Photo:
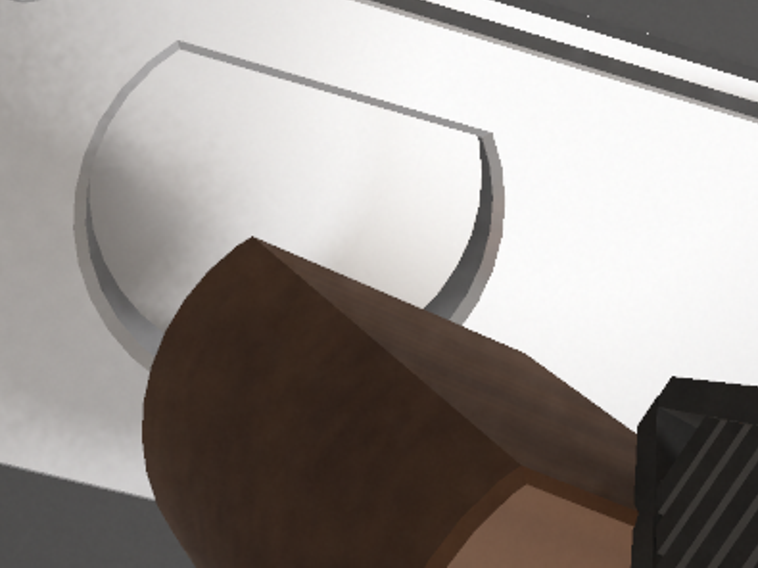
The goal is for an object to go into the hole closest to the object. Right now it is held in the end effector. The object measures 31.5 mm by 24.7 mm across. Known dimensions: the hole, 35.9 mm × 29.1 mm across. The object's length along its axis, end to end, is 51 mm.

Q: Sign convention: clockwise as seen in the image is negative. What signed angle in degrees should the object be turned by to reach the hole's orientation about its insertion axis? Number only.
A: 10.3

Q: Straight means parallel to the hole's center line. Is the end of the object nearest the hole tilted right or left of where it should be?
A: left

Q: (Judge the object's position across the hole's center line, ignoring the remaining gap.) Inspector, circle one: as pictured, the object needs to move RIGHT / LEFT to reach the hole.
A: Left

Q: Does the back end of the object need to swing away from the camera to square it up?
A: Yes

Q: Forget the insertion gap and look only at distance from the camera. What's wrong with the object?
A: Too far from the camera.
